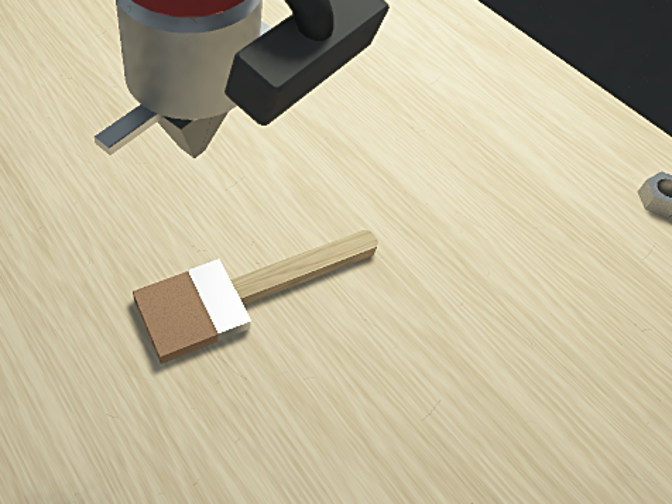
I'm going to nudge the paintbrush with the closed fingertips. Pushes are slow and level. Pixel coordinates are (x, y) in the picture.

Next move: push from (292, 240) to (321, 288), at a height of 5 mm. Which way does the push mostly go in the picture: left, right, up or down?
down

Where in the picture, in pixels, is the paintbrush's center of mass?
(235, 292)

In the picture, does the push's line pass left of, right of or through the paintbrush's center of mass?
Right of it

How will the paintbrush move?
It slides, and turns clockwise by about 20° (seen from above).
